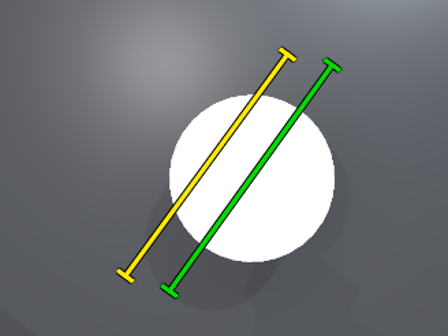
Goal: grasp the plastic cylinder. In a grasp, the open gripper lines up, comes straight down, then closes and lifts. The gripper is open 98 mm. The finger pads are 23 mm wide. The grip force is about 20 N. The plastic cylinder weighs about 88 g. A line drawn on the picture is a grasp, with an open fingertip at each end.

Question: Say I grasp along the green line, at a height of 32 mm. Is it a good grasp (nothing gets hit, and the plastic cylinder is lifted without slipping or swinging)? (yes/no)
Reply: yes
